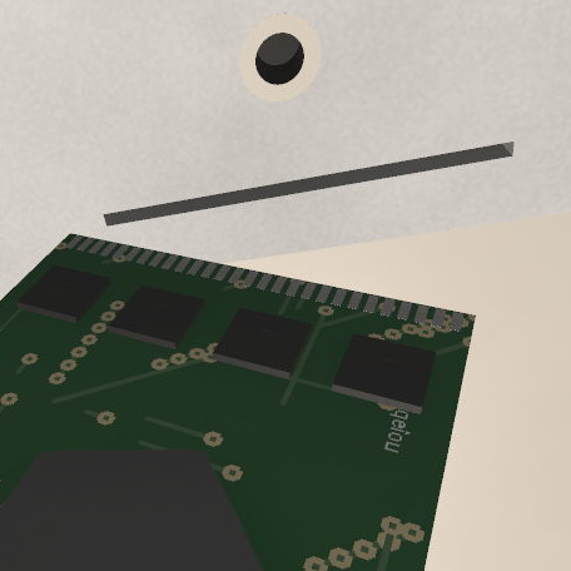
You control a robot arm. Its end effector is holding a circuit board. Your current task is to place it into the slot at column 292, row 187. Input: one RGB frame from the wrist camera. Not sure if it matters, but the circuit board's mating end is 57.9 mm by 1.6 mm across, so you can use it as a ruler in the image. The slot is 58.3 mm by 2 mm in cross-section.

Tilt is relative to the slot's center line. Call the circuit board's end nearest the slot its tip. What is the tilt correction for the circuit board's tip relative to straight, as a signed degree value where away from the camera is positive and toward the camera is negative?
+3°

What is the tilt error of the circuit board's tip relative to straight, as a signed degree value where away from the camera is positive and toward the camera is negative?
-3°

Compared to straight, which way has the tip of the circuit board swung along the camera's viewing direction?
Toward the camera

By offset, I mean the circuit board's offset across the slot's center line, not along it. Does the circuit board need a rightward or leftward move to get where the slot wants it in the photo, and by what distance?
Rightward, 6.7 mm

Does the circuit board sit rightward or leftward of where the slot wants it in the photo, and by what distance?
Leftward, 6.7 mm

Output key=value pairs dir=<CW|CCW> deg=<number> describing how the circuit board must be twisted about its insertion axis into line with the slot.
dir=CCW deg=11

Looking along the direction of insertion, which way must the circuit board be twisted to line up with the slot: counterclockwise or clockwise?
counterclockwise

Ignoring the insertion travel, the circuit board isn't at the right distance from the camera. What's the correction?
Bring it closer to the camera.

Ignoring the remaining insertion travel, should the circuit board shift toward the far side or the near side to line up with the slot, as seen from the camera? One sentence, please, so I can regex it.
It should shift toward the near side.

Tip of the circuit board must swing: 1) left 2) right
1

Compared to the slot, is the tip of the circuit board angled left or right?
Right.
